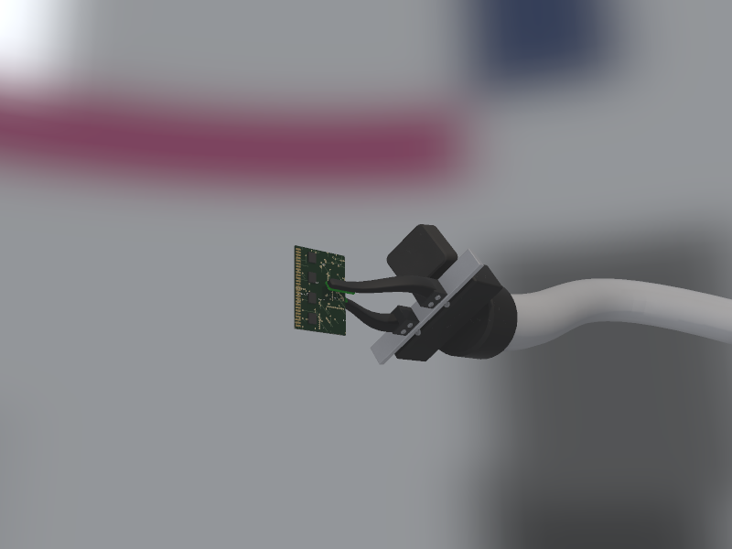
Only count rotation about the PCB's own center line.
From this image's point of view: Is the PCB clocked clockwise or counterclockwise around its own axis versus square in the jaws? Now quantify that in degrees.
31° clockwise

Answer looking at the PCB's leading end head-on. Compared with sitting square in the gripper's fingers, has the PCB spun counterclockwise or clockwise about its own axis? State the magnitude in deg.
31° clockwise
